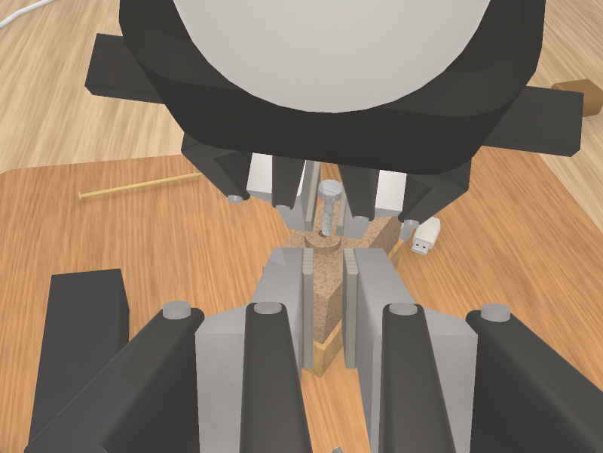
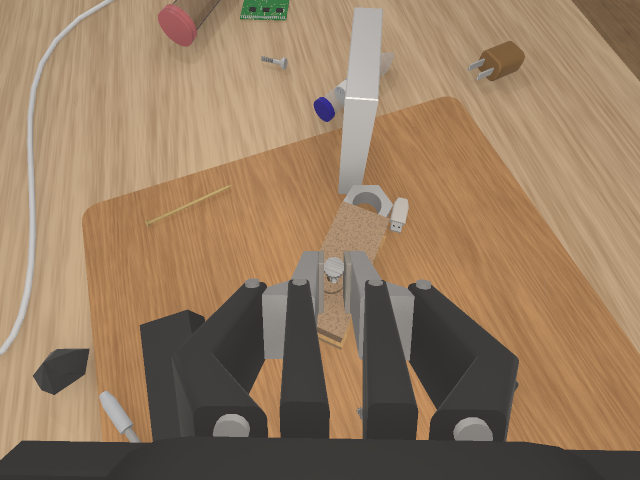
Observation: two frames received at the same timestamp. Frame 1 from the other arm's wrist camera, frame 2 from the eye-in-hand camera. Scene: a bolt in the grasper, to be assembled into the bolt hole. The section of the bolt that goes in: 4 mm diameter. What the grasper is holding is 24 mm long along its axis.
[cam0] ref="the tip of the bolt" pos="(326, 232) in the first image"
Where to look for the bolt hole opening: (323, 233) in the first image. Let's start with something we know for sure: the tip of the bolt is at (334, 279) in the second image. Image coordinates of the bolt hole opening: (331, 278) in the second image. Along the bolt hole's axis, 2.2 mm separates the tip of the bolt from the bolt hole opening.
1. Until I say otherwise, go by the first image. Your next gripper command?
Move the bolt 1.3 mm left and 1.6 mm away from the camera. Then slide it straight in.
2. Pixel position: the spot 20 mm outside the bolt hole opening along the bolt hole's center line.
(327, 196)
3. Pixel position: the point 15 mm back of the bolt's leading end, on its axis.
(329, 205)
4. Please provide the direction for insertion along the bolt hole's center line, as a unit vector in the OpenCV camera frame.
[-0.05, 0.73, 0.68]
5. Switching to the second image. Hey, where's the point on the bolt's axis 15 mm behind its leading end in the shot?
(334, 272)
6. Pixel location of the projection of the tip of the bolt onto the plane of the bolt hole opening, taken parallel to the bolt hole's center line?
(333, 280)
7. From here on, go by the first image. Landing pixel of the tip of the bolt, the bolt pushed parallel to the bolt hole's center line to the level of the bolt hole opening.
(326, 236)
